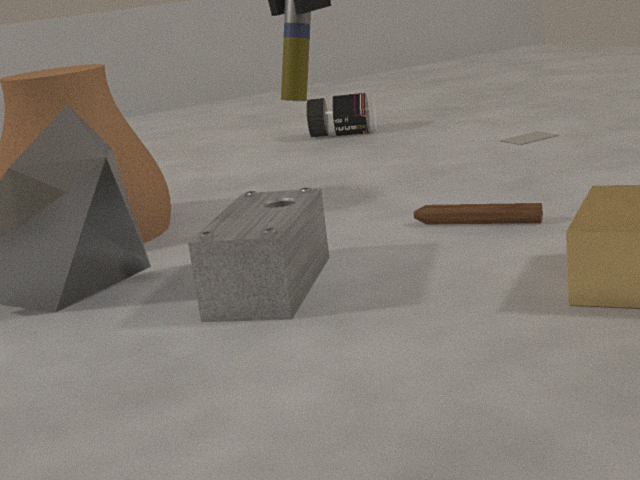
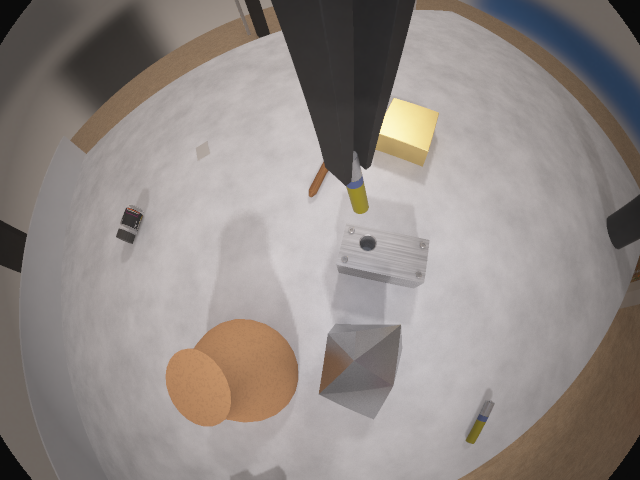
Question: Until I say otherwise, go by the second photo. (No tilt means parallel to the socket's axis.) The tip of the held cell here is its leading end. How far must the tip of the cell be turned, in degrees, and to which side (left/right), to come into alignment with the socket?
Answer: 10 degrees, left
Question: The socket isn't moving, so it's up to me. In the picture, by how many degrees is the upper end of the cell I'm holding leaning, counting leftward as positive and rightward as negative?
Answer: 10°
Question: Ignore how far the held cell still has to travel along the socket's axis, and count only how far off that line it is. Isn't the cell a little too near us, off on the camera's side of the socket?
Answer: No
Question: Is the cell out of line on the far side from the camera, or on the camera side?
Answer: On the far side from the camera, 9 mm.
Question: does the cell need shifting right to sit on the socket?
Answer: yes
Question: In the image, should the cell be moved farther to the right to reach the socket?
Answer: Yes
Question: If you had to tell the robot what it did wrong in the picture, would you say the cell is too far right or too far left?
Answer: I'd say it's too far left.
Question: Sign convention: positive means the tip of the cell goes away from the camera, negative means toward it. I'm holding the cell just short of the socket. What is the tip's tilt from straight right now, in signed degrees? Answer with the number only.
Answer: -9
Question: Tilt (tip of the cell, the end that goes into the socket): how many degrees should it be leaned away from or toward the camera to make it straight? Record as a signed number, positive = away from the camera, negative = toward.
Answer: 9°
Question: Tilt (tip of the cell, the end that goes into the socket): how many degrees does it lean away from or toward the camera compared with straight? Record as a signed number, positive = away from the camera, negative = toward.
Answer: -9°
